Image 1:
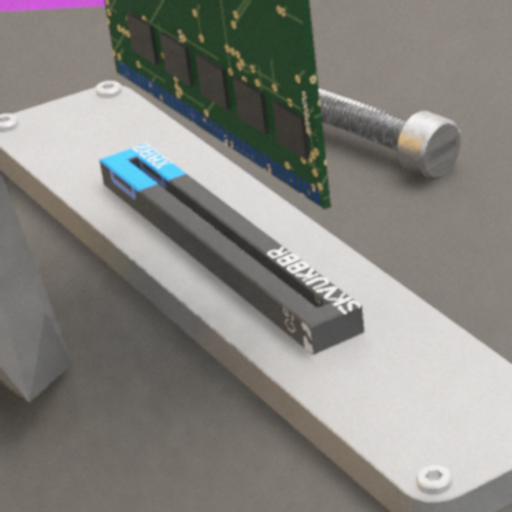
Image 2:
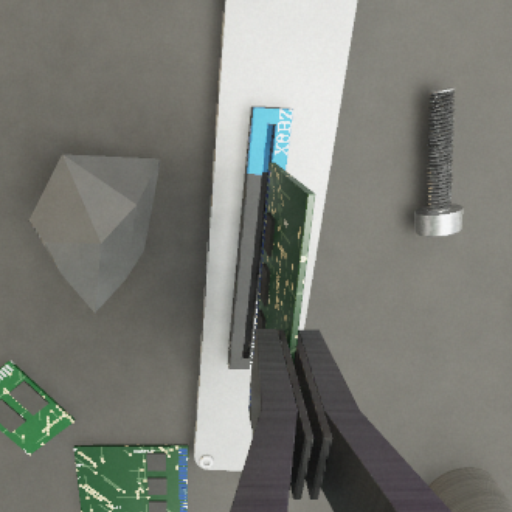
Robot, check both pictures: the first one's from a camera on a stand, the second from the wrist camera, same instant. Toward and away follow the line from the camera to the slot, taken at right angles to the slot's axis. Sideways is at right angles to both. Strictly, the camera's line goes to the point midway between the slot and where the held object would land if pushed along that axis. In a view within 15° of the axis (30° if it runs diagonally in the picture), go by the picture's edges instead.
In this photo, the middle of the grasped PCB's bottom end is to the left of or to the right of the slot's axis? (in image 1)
right
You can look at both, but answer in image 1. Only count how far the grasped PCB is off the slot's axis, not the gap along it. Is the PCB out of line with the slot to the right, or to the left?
right
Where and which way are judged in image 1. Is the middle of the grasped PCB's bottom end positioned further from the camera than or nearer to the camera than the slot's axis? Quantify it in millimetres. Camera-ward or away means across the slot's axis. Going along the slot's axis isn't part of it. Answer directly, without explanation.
nearer, 7.6 mm
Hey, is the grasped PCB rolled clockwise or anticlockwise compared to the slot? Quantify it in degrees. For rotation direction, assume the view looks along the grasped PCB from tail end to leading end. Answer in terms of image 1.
anticlockwise, 2 degrees
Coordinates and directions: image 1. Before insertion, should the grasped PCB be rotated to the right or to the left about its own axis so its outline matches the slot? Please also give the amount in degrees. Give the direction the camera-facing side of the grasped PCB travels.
left, 2 degrees
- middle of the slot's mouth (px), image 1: (221,226)
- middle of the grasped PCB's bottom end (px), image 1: (216,135)
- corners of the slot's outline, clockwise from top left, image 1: (129,160), (139,157), (325,300), (315,305)
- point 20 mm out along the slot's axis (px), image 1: (209,144)
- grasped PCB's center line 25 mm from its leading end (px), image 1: (200,23)
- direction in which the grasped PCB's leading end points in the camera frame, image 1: [0.01, 0.83, 0.56]
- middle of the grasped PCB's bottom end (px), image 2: (259,299)
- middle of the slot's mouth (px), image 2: (257,253)
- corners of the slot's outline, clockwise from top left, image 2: (267,128), (275,128), (249,356), (242,356)
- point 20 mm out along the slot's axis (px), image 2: (265,270)
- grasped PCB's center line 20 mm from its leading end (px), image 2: (269,324)
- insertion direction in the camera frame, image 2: [-0.01, -0.46, 0.89]
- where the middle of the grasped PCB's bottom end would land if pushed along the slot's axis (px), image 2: (250,274)
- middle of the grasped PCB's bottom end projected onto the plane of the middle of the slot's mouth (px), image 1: (231,242)
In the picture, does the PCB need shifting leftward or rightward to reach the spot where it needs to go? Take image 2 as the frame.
It needs shifting rightward.
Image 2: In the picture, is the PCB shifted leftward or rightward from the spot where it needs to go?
It's shifted leftward.
